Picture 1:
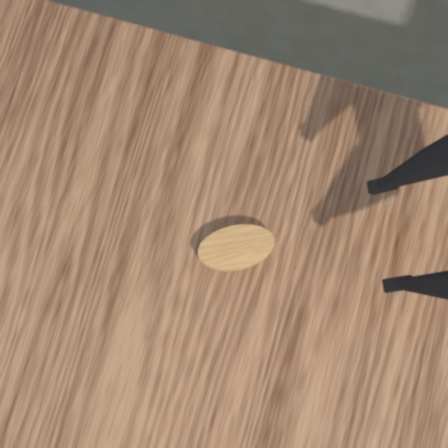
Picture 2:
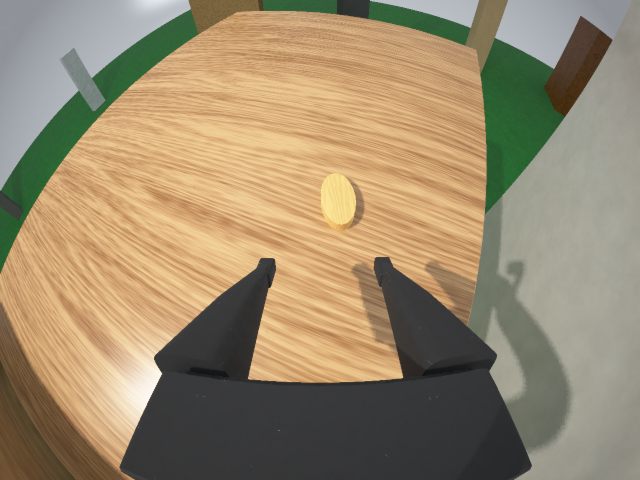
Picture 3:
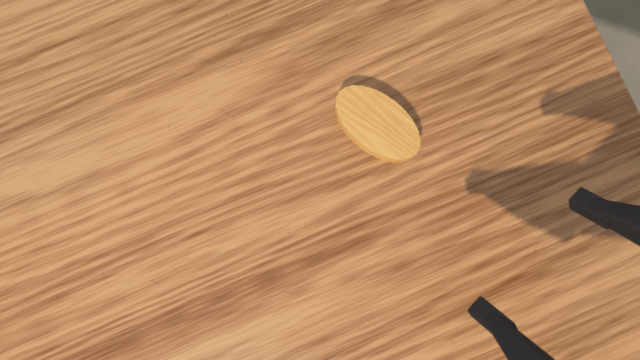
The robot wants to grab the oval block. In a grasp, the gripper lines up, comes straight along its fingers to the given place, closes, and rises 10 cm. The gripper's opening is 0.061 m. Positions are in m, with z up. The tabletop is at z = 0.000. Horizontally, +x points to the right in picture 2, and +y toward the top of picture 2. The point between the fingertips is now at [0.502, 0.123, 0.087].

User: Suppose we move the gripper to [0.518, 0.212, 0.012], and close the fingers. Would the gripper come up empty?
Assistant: No.

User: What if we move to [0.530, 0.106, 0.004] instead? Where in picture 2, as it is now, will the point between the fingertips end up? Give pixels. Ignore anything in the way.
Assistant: [356, 311]

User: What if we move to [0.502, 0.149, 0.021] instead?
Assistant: [324, 260]

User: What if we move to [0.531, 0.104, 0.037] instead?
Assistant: [362, 307]

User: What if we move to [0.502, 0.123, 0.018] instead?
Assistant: [325, 290]

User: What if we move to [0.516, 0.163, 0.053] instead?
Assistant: [342, 230]

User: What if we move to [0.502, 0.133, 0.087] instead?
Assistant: [324, 247]

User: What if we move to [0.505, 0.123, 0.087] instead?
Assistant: [329, 264]
